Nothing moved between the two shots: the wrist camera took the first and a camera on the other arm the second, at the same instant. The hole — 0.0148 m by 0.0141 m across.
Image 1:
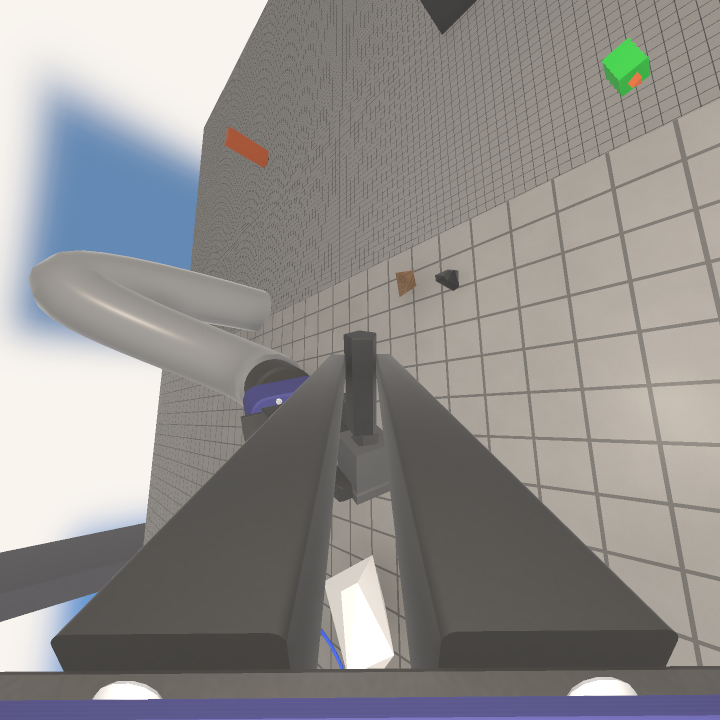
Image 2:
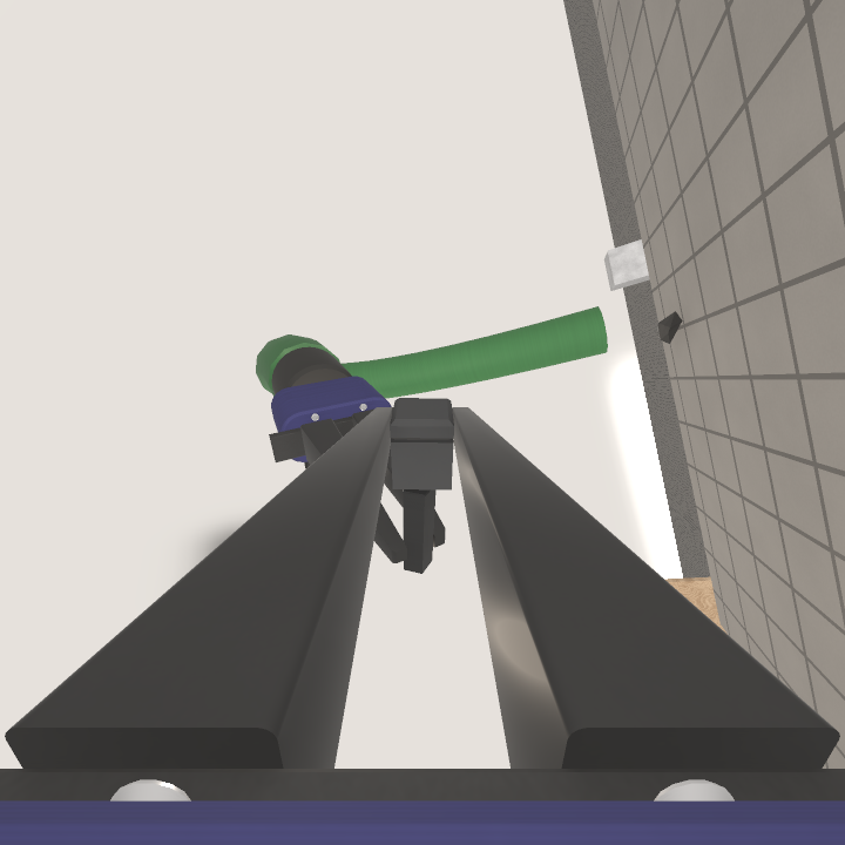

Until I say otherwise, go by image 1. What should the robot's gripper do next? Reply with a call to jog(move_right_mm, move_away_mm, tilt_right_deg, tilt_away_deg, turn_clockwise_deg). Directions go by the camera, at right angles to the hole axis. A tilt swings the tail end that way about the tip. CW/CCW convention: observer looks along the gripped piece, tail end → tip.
jog(1.7, 1.0, 0, 2, -5)
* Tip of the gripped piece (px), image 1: (362, 428)
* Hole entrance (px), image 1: (365, 438)
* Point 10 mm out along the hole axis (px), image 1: (365, 419)
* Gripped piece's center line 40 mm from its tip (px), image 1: (360, 350)
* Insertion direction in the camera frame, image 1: [0.01, 0.95, 0.31]
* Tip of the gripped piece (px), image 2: (417, 484)
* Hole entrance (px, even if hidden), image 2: (422, 472)
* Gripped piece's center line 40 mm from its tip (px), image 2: (416, 551)
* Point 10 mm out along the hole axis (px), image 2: (422, 492)
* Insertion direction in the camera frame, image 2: [0.00, -0.88, -0.47]
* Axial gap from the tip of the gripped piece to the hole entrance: 6 mm
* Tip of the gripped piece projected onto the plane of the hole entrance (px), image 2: (417, 472)
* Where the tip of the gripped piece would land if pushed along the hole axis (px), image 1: (362, 439)
